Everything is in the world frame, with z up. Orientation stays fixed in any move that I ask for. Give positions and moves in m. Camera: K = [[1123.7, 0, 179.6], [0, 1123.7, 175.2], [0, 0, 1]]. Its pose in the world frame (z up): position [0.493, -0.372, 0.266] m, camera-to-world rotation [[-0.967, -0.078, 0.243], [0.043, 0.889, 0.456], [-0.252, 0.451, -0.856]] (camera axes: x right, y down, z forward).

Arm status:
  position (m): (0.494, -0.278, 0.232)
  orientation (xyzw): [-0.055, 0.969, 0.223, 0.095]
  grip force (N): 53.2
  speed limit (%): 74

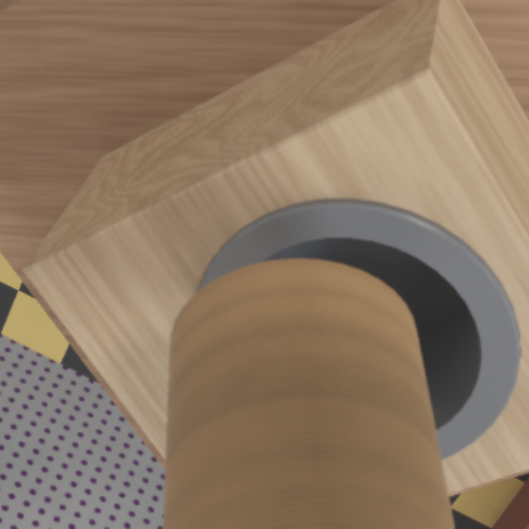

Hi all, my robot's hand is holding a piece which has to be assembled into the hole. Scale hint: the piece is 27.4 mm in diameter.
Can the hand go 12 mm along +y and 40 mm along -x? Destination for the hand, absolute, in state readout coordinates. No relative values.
(0.454, -0.266, 0.232)

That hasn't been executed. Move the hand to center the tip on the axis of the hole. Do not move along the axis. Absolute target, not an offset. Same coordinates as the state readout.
(0.489, -0.266, 0.232)
